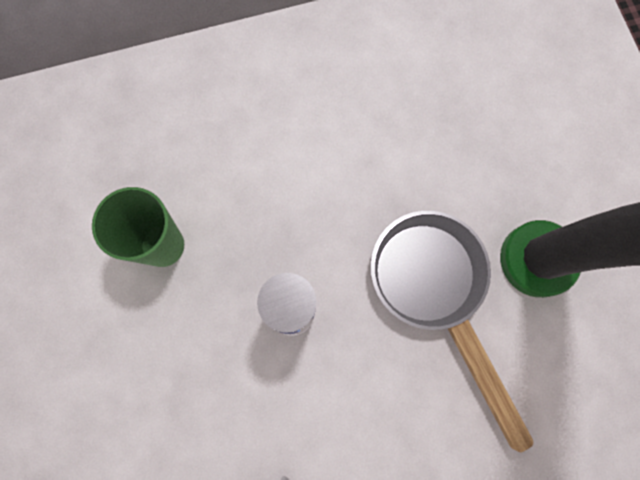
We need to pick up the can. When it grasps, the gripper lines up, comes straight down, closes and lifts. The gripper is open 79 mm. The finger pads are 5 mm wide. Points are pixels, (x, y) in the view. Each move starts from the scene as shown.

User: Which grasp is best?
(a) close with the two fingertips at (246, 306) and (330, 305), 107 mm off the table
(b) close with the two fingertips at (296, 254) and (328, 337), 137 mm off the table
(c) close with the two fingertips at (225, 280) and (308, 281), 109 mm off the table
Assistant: (a)

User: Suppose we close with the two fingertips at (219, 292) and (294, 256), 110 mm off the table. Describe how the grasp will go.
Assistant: The fingers miss it, and close on air.

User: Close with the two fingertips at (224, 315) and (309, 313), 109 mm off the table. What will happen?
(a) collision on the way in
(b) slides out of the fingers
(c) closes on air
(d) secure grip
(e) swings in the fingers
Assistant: a

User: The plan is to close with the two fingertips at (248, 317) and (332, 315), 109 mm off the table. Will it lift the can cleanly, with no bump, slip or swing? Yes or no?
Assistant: Yes

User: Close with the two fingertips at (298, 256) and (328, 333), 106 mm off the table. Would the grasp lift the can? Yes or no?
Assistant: No

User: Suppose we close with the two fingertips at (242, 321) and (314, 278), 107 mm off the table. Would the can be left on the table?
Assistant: No
